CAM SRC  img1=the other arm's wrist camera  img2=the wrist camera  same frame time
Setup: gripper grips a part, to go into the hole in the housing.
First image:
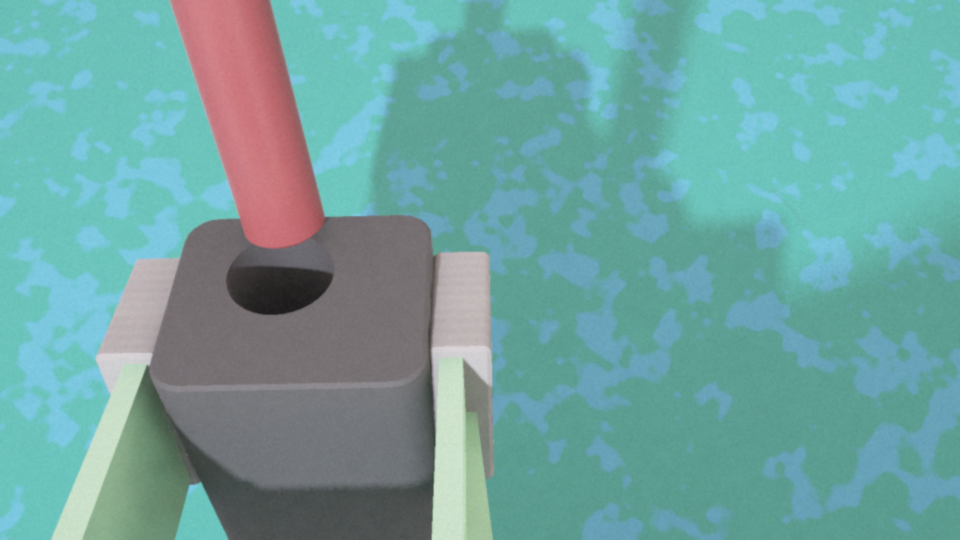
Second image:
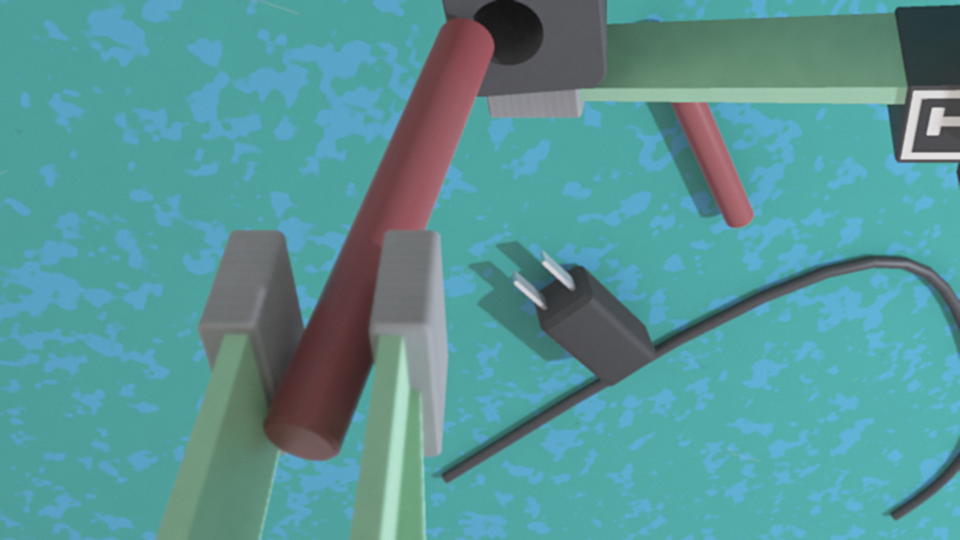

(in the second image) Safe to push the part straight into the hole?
Not yet. Tilt the part's tail end 8° right and 8° towards the camera, pivoting on its tip. Shift the part 6.8 mm right and 2.3 mm towards the camera. Then guide it straight in.
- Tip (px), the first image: (286, 227)
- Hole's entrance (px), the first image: (280, 273)
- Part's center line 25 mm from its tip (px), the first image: (235, 50)
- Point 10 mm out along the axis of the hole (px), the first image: (265, 217)
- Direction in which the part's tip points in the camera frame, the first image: [0.11, 0.79, 0.61]
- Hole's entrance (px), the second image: (506, 33)
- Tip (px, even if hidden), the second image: (466, 40)
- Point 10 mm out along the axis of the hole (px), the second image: (501, 63)
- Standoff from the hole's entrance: 1.0 mm
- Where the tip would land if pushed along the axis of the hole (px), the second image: (467, 37)
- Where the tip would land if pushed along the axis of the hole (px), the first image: (287, 232)
